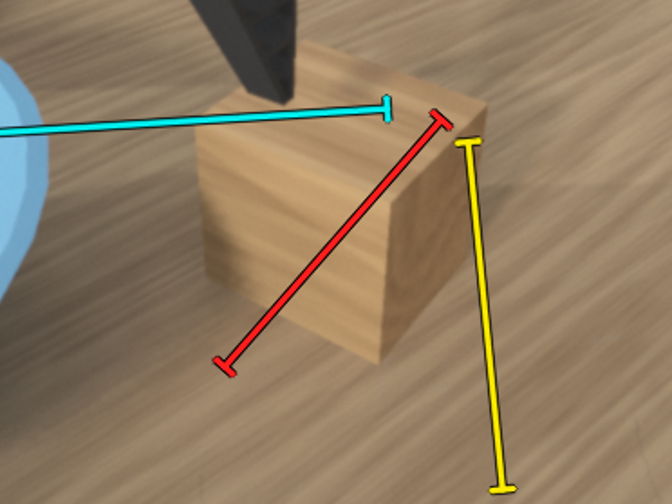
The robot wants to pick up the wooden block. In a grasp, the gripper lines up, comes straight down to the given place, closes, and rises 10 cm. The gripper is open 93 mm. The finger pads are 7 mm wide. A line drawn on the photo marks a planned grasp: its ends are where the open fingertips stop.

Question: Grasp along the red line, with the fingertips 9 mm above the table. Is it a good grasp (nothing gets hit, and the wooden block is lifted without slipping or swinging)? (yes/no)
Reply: yes
